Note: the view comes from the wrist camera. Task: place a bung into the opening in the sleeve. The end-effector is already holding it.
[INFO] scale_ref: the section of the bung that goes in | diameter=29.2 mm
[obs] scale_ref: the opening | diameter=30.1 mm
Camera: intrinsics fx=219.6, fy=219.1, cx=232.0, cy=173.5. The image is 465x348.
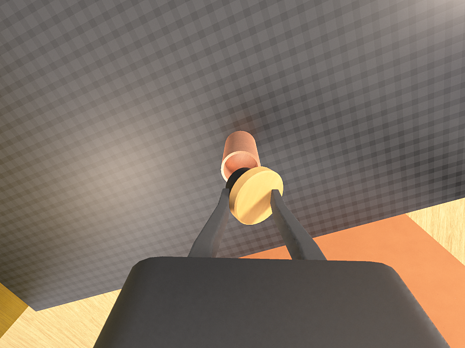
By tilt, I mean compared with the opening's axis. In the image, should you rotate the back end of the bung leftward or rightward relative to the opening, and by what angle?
Leftward, 33°

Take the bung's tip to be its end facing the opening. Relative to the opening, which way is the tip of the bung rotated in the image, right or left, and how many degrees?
Left, 33 degrees

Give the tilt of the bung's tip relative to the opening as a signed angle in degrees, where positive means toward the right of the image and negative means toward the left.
-33°
